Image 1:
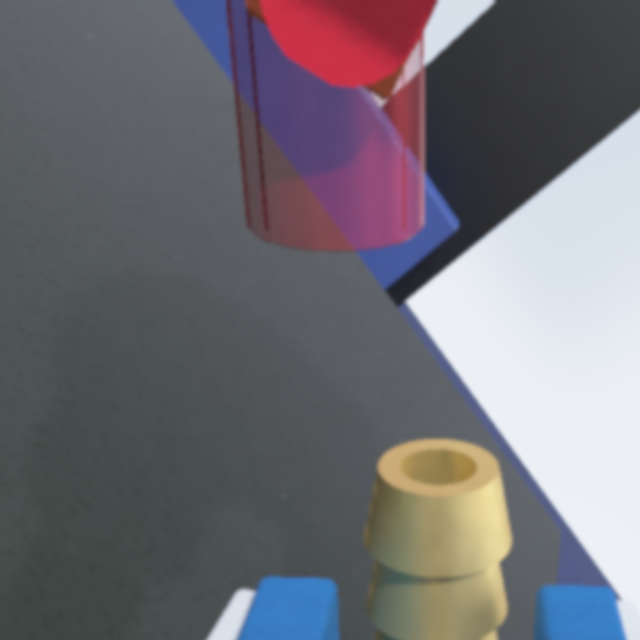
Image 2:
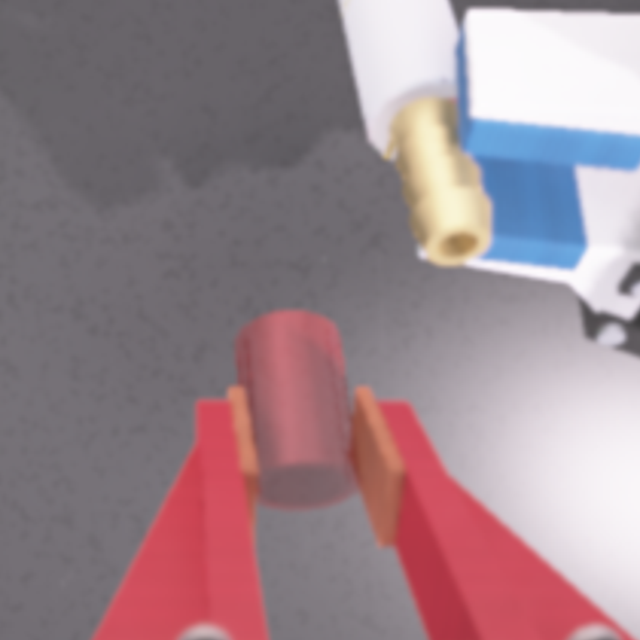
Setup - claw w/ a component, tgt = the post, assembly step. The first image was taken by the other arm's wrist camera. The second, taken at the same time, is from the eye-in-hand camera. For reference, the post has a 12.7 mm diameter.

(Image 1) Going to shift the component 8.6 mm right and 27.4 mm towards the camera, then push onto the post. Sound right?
Yes. It's already straight, so go ahead.

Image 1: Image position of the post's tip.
(438, 466)

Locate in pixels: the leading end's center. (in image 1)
(335, 224)

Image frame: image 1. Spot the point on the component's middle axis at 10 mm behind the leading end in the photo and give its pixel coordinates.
(330, 102)

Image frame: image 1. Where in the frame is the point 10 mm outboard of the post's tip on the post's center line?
(440, 345)

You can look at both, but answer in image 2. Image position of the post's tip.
(457, 245)

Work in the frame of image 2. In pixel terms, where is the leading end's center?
(286, 339)

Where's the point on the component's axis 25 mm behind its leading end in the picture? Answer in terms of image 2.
(302, 484)

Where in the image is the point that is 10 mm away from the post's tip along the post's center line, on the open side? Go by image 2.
(471, 296)

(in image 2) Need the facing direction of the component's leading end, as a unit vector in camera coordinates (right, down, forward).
[0.00, -0.81, 0.59]

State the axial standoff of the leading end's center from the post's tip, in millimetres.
10.6 mm

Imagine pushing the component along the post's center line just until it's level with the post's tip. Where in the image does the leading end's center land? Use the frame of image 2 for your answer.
(280, 286)

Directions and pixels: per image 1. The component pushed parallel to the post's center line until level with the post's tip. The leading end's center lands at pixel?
(340, 338)
